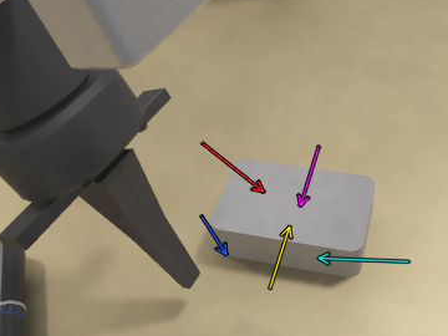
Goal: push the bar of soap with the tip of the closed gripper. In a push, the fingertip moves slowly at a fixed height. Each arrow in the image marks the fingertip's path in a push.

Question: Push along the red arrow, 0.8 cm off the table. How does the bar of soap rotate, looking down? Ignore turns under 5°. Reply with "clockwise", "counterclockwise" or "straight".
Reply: straight
